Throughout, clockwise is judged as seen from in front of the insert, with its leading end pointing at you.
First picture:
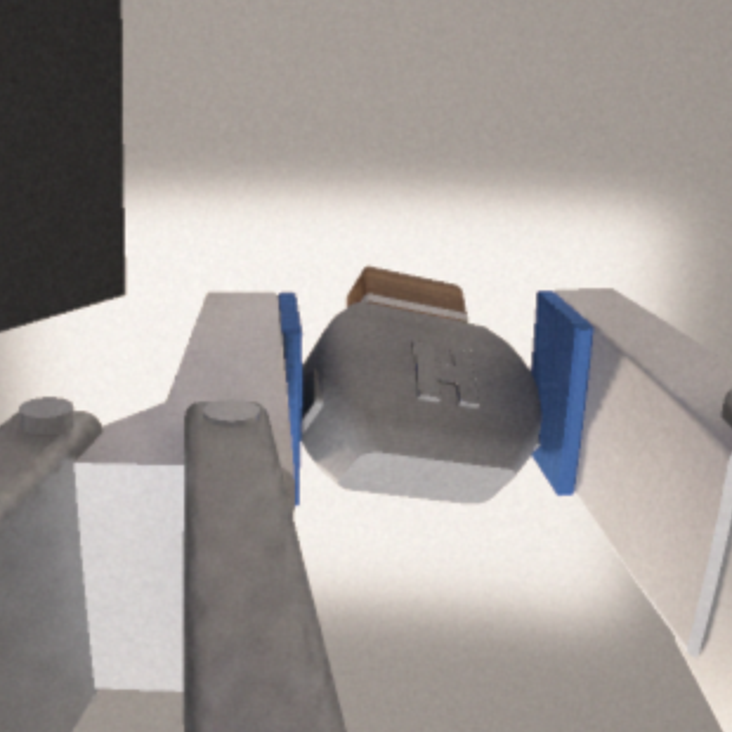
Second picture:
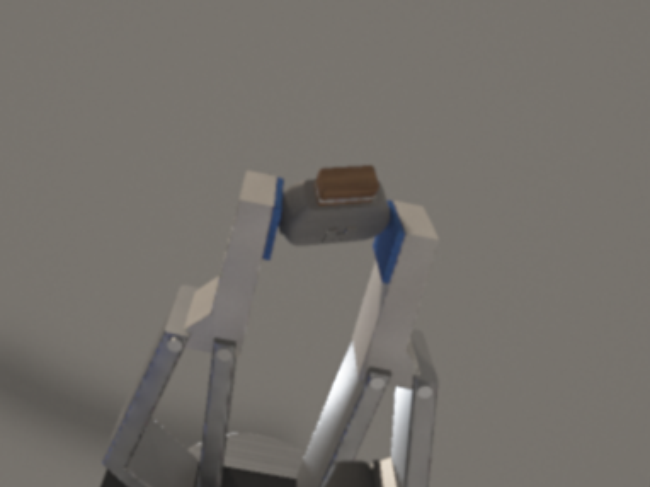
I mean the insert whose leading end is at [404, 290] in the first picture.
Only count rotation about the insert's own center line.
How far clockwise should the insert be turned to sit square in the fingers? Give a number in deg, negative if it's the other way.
18

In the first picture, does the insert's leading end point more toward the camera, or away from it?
Away
